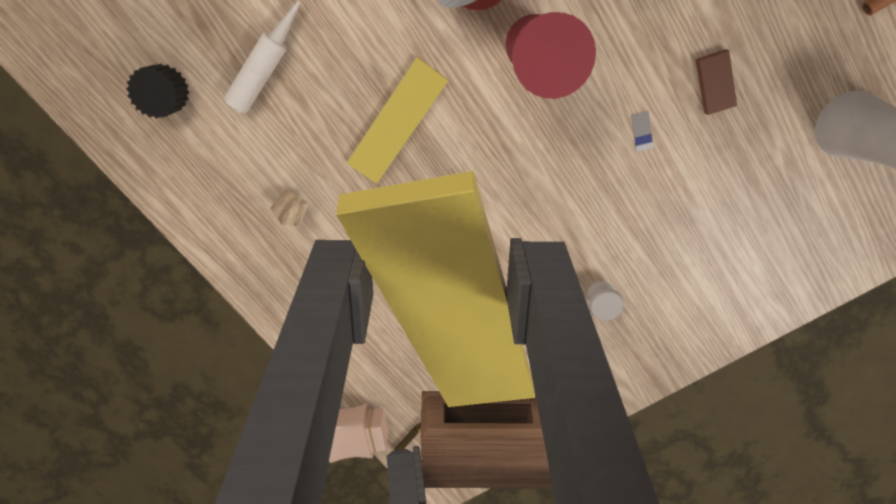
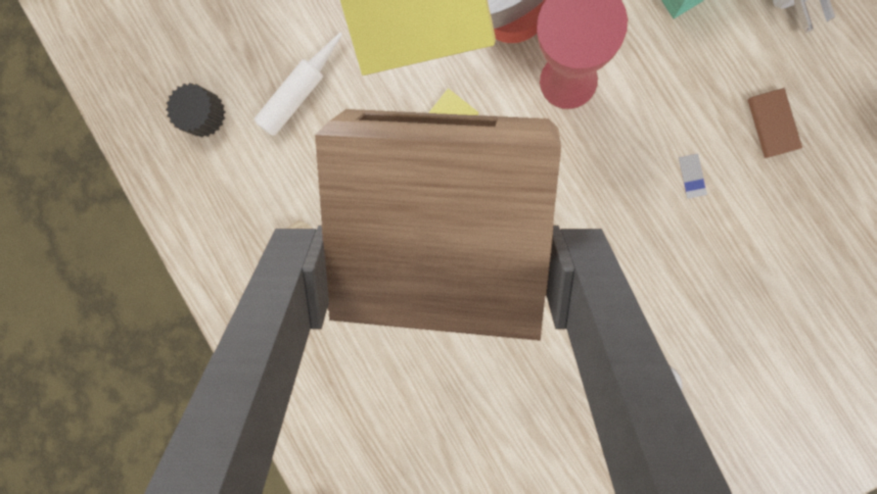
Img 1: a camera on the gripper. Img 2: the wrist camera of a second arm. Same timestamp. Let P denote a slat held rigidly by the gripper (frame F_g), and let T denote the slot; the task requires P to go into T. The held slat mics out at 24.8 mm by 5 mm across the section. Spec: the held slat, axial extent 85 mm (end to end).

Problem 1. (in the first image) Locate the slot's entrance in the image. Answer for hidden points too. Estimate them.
(488,412)
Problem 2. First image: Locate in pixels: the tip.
(490,394)
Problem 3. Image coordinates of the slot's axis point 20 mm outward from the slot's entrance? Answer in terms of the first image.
(493,379)
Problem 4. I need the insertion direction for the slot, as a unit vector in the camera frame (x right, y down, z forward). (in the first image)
[-0.01, 0.65, 0.76]
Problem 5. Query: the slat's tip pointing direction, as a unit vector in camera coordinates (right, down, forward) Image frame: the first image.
[0.23, 0.60, 0.77]
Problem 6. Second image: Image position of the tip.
(428,59)
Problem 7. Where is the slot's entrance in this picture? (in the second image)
(427,119)
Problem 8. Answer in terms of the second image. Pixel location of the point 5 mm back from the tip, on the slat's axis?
(421,30)
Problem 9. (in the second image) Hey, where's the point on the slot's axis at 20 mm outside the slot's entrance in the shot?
(428,6)
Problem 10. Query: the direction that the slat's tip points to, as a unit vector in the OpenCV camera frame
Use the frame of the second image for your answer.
[0.24, 0.87, 0.43]
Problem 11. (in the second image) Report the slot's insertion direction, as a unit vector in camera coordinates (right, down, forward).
[-0.02, 0.90, 0.43]
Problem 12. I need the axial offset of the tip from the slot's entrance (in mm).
11.0 mm
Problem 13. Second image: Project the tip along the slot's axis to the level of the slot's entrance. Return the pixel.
(427,119)
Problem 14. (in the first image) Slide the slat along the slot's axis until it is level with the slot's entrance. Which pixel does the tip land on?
(488,411)
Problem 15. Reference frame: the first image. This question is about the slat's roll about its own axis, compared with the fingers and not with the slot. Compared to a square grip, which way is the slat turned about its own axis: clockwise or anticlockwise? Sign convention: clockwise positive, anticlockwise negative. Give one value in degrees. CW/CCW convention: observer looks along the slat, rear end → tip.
0
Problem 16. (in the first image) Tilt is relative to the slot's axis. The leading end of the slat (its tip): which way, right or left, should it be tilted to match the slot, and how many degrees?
Left, 14°
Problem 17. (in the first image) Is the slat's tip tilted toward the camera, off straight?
No.
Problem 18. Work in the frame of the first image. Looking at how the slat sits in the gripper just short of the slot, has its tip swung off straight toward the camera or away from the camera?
Its tip has swung 6° away from the camera.
